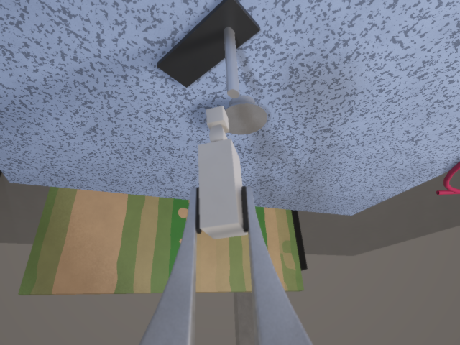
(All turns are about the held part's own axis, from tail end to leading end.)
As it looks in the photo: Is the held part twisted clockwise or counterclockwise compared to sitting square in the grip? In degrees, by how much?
counterclockwise, 14°
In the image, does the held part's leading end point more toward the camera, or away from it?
away
